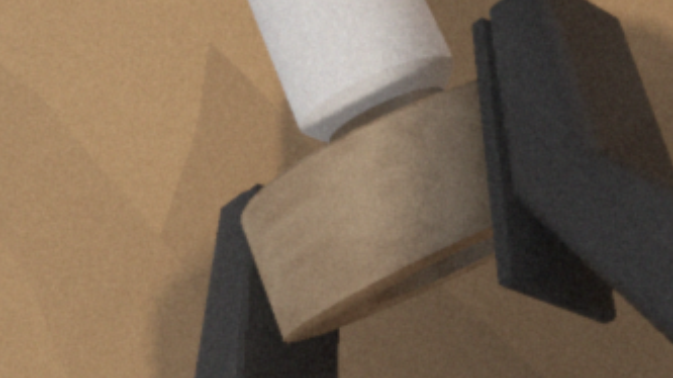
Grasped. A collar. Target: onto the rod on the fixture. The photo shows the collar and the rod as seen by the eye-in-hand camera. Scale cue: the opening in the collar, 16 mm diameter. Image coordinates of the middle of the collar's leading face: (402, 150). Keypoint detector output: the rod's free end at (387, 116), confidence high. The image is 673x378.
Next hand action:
It's lined up and straight, so slide it straight on.
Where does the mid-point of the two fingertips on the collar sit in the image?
(398, 128)
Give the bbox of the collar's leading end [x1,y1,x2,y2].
[240, 66, 556, 225]
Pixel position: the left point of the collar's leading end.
(244, 223)
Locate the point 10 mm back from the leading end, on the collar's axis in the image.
(450, 258)
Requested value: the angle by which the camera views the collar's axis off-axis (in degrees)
78.8
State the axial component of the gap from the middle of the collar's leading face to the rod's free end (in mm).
3.3
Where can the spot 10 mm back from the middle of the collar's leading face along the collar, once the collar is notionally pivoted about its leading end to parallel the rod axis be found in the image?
(450, 259)
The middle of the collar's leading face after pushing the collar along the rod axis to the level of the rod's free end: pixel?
(387, 116)
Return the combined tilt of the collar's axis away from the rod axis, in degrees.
0.2
